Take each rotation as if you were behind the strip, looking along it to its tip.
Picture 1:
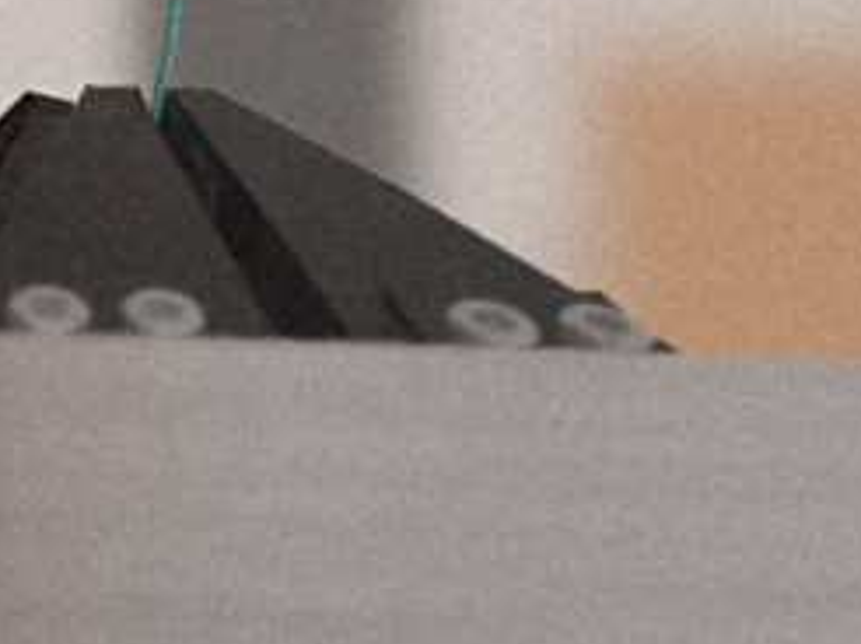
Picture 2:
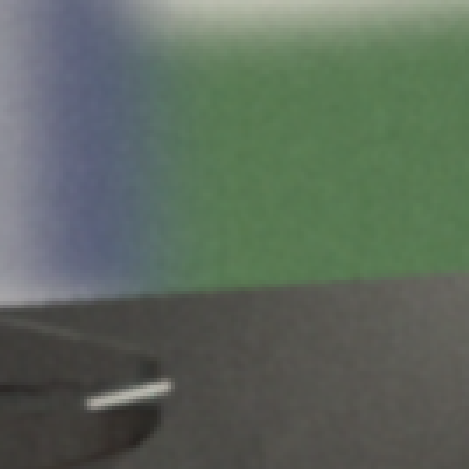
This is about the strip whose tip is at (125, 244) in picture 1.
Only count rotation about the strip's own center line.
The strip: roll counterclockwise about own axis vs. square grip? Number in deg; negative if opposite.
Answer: -12
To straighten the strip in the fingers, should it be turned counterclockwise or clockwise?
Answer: Counterclockwise
